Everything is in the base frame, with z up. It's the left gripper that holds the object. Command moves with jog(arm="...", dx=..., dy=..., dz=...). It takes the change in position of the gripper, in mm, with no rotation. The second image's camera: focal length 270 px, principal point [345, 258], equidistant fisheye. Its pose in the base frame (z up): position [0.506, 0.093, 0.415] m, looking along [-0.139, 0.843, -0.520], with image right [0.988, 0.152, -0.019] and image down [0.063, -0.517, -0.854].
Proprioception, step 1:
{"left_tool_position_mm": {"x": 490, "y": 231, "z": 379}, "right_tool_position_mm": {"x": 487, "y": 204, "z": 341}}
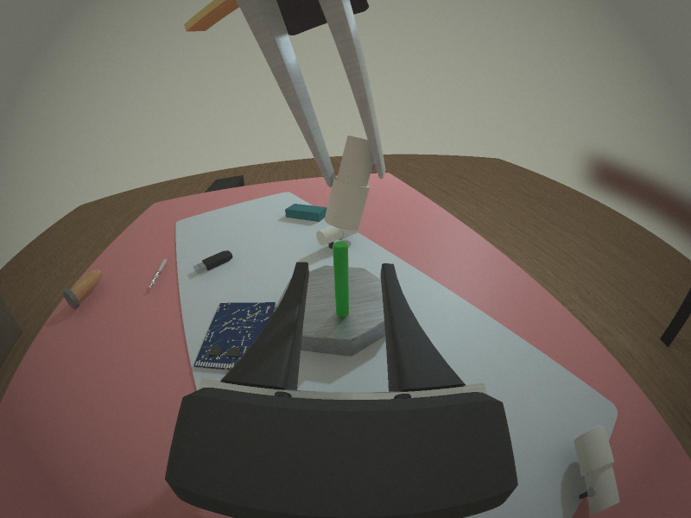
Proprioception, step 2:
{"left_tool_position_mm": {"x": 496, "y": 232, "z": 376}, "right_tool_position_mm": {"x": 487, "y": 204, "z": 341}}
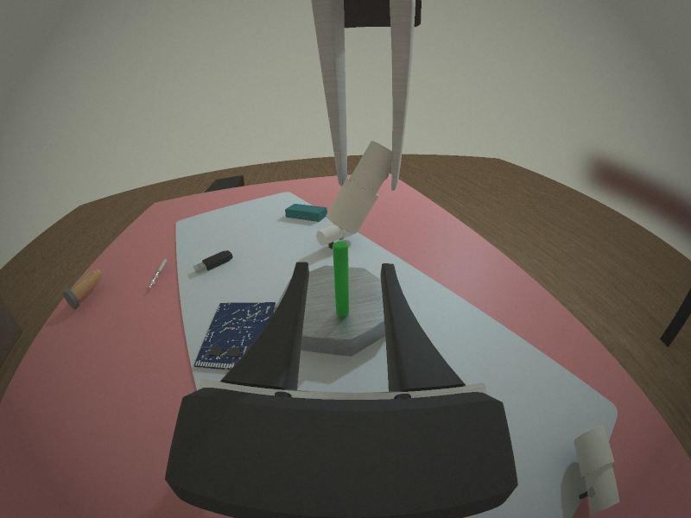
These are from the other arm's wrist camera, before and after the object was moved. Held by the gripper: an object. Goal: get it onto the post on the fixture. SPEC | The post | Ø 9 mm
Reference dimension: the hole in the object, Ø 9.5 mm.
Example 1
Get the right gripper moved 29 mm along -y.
jog(arm="right", dx=0, dy=-29, dz=0)
